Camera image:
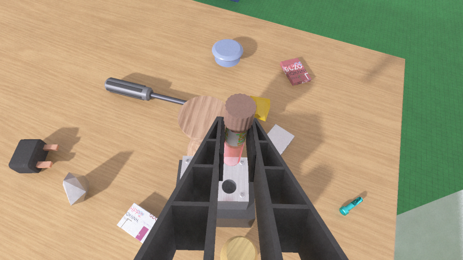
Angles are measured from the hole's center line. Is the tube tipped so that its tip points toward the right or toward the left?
Its tip points toward the left.
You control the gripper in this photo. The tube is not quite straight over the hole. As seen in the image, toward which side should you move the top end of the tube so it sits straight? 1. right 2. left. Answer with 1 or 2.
2
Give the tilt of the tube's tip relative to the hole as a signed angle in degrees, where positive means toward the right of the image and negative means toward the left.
-2.6°
